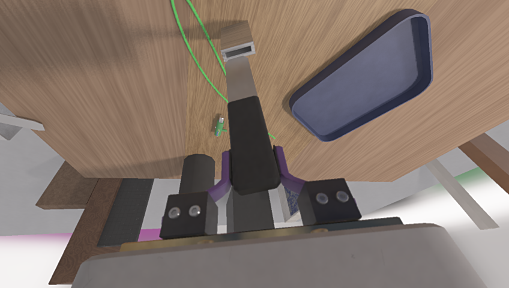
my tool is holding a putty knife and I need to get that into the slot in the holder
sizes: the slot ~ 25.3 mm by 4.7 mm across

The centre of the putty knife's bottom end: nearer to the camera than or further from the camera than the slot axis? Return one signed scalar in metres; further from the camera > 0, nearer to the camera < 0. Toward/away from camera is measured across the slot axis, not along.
0.0020

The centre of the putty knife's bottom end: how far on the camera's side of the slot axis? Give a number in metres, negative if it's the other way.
-0.0020

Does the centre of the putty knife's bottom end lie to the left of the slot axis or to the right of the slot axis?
left

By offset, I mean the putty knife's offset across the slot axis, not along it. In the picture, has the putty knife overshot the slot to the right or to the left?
It has overshot to the left.

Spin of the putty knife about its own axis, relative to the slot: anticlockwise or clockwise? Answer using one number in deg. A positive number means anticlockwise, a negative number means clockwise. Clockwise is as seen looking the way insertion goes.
0

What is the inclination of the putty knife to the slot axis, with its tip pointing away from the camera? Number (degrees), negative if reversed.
0

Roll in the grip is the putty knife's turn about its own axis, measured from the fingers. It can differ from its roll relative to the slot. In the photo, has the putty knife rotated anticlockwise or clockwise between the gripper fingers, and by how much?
It has rotated 9° anticlockwise between the fingers.

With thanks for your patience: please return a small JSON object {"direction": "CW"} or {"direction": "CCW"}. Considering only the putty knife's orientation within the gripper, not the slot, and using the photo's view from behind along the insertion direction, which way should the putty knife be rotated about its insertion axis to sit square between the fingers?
{"direction": "CW"}

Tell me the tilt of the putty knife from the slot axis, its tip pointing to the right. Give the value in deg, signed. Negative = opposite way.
-2

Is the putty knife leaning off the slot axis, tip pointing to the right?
no
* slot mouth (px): [238, 52]
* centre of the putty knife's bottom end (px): [235, 57]
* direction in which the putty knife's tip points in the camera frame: [-0.13, -0.80, 0.59]
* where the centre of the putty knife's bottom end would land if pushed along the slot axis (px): [235, 54]
